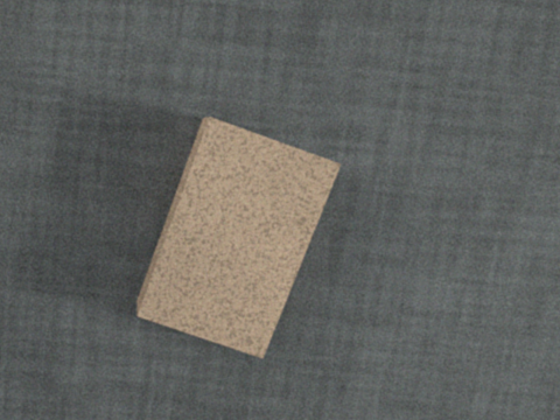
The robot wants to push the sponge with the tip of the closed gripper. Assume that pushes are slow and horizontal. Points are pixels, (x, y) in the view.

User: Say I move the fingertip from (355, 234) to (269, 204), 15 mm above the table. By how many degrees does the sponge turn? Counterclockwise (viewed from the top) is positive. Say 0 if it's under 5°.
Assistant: 22
